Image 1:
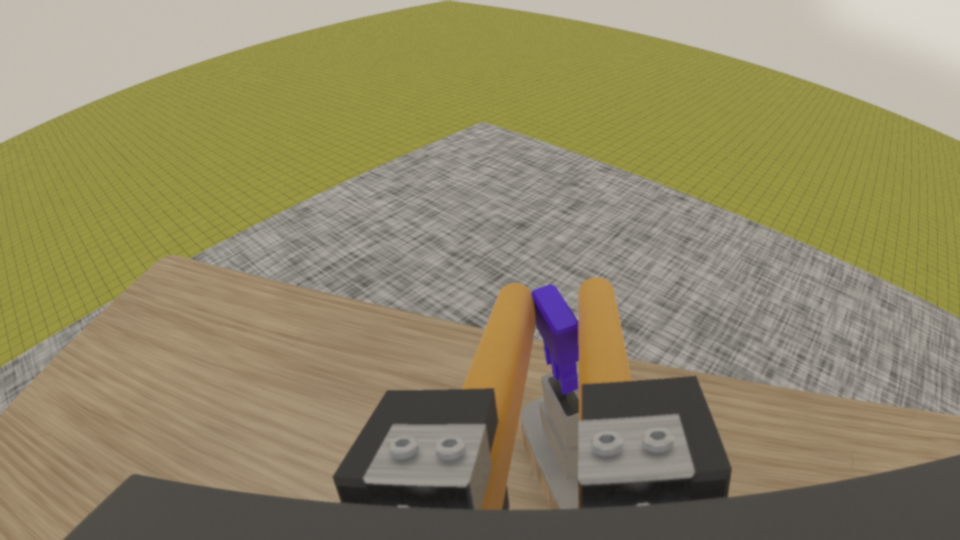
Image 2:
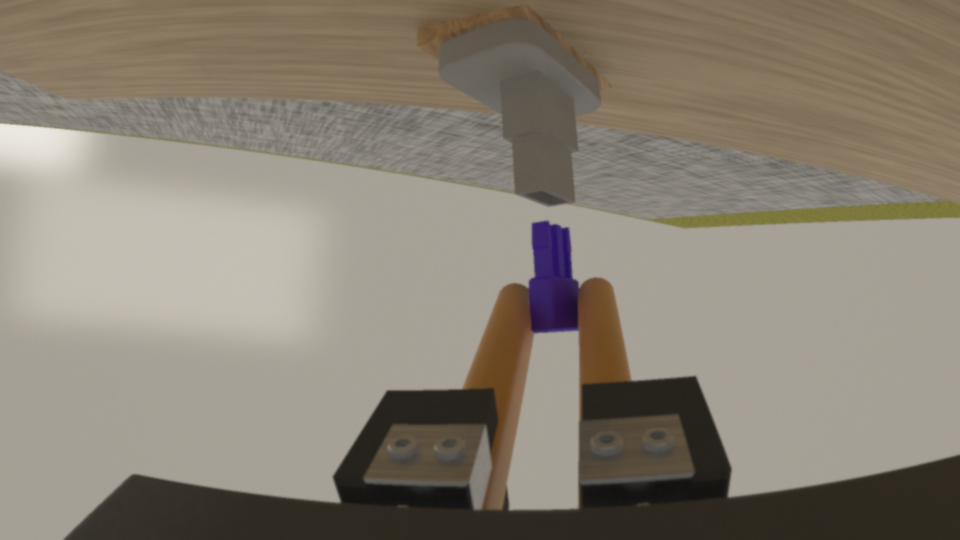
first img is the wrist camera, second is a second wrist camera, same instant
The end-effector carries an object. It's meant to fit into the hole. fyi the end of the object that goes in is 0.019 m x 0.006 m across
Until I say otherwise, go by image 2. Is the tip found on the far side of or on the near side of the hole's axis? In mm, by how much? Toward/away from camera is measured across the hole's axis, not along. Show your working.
Image 2: tip at (550, 225), hole at (546, 198)
Image 1: tip at (561, 375), hole at (565, 394)
Let g be the gap along the axis, d the offset away from image 2's camera, and s the offset to the right in image 2
s ≈ 0.9 mm
In image 2 it looks 9.0 mm out along the axis: 0.97 g + 0.24 d = 9.0
In image 1 it looks 7.0 mm out along the axis: 0.6 g + 0.79 d + 0.1 s = 7.0
Solving: g = 8.8 mm, d = 2.1 mm
So: far side, 2.1 mm
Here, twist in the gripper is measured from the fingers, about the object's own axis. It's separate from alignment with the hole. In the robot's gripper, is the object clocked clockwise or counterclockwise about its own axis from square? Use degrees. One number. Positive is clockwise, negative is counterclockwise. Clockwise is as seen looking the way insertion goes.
-23
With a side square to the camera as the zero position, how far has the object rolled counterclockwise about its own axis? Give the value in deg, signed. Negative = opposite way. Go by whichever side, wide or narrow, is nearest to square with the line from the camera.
26
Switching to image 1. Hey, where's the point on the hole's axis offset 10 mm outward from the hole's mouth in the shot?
(563, 377)
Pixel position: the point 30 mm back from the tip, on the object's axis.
(555, 317)
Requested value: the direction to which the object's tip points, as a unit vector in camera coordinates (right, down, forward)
[0.17, 0.76, 0.63]
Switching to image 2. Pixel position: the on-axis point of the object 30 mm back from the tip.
(556, 315)
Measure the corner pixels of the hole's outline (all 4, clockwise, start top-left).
(522, 194), (541, 190), (568, 202), (550, 205)
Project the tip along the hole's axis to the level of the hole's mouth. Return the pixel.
(549, 199)
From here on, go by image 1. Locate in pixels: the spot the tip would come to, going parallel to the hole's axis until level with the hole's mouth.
(563, 389)
